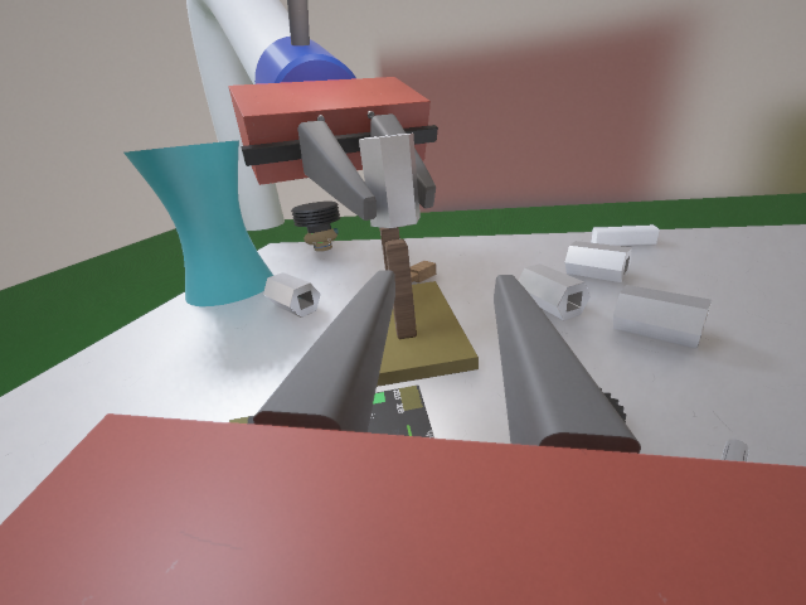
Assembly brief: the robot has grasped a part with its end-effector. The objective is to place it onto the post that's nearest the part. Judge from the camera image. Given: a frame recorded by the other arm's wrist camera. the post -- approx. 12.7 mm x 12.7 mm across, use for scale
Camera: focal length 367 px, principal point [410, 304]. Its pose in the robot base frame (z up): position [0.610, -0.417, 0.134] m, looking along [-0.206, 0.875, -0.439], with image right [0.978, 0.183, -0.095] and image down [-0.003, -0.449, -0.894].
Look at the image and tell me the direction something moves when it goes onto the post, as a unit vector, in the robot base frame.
[0.00, 0.00, -1.00]
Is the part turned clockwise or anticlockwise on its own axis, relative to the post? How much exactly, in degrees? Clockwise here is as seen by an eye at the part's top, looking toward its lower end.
Anticlockwise, 12°
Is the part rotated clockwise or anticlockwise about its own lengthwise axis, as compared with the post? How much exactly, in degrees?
Anticlockwise, 12°
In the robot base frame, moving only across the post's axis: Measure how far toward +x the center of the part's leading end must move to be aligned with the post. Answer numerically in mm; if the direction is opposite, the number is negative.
-1.4
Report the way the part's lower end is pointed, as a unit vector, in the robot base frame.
[0.00, 0.00, -1.00]
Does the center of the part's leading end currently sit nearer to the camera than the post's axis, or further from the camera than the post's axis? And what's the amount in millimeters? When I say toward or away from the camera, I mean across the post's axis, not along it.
Unclear from this view: somewhere between 2.0 mm nearer and 10.0 mm further. A closer look or another angle would help.
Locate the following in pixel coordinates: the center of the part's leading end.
[396, 221]
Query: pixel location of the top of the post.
[395, 241]
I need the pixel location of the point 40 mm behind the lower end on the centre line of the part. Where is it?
[387, 146]
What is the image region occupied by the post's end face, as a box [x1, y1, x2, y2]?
[386, 238, 405, 245]
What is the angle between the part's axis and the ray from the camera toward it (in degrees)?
77°
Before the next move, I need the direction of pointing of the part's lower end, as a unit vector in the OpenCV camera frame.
[0.09, 0.89, 0.44]
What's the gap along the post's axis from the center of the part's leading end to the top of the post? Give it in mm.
11.6 mm
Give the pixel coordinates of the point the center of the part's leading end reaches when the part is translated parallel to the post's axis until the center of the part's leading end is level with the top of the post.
[398, 241]
